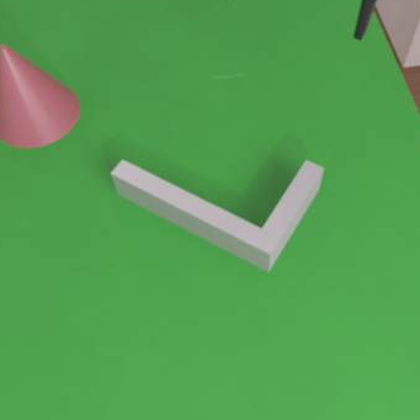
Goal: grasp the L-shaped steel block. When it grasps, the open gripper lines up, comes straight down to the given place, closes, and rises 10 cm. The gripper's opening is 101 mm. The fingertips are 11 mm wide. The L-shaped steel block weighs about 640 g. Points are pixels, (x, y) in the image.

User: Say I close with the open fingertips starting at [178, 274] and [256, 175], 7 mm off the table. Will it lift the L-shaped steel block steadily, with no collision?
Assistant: Yes.
